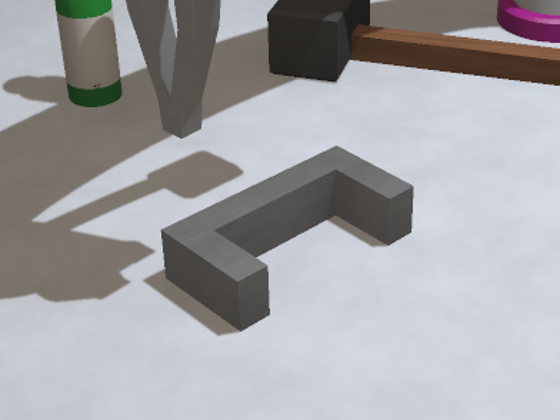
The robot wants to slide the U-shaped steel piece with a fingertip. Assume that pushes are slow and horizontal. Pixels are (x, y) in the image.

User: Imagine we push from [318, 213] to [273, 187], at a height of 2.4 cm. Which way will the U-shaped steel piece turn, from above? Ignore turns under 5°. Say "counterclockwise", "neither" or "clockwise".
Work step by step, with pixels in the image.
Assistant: In the image, it goes mostly left.
The center of mass is at [281, 224]. Projected to the push's height, it's at [281, 215].
The push's line passes above the center of mass.
Pushing left, above the center of mass, turns it counterclockwise.
Answer: counterclockwise
